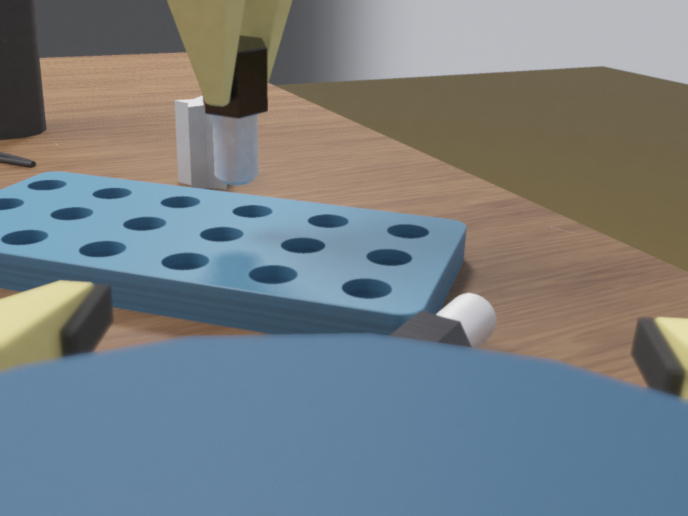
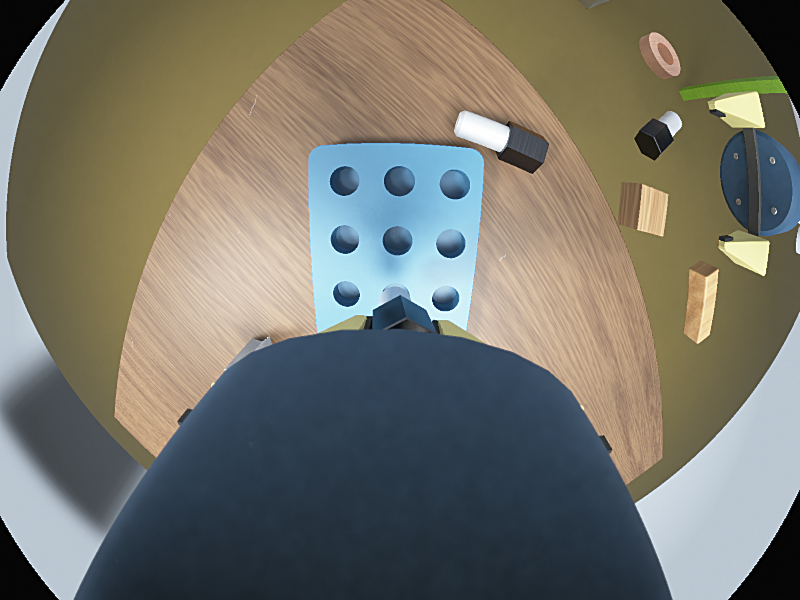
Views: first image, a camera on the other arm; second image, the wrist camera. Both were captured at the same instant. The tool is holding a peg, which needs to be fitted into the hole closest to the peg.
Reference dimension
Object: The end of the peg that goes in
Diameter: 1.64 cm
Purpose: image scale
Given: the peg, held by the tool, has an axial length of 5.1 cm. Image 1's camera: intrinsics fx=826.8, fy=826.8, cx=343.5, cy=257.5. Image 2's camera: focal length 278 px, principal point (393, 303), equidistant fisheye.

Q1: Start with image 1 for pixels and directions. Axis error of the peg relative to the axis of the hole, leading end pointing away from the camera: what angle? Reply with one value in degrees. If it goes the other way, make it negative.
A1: 7.5
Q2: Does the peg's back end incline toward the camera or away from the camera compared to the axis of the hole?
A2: Toward
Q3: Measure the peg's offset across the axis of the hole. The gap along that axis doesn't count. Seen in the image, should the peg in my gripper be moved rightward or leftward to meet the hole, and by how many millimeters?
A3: Leftward, 6.3 mm
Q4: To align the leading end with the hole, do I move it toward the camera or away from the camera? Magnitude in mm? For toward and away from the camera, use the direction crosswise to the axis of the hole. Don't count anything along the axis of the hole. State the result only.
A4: 3.3 mm away
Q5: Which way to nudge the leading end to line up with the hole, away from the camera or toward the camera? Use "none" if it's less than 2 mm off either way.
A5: Away
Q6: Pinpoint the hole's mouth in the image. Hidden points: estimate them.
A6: (221, 234)
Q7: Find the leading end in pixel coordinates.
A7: (236, 178)
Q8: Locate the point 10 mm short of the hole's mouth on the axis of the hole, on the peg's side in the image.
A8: (221, 209)
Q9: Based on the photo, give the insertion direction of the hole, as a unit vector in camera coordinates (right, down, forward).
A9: [-0.03, 0.93, 0.37]
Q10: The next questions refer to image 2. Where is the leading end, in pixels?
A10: (394, 300)
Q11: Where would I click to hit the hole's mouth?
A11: (395, 296)
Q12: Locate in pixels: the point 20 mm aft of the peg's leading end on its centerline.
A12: (397, 315)
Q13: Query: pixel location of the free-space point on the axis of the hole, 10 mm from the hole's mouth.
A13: (394, 302)
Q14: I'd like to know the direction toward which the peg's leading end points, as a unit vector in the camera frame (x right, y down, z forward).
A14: [-0.07, -0.35, 0.93]
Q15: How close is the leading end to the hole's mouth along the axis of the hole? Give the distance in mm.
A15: 23.5 mm
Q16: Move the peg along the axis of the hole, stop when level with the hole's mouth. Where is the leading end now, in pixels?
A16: (396, 285)
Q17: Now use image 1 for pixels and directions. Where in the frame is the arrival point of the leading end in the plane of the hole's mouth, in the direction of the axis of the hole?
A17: (238, 236)
